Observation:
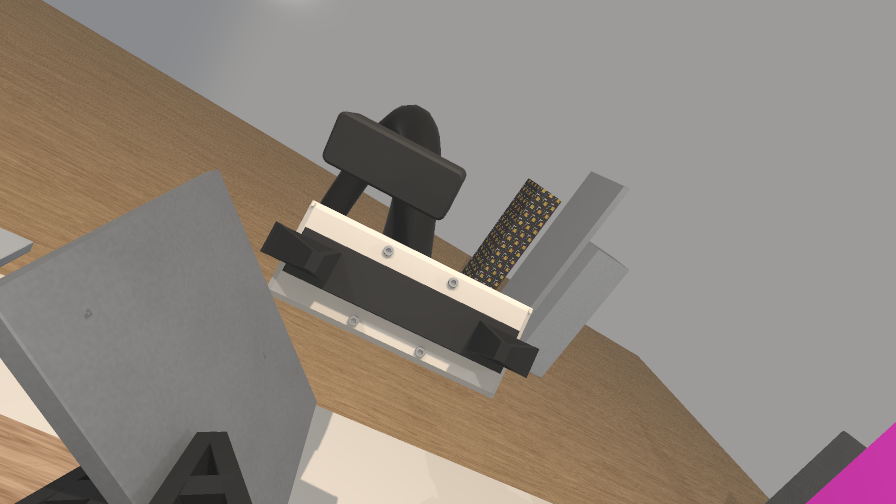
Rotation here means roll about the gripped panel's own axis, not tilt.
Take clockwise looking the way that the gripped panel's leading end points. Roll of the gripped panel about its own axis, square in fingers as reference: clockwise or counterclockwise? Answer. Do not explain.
Counterclockwise

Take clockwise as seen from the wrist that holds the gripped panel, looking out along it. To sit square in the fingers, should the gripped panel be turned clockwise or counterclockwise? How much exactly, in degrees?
Clockwise, 14 degrees
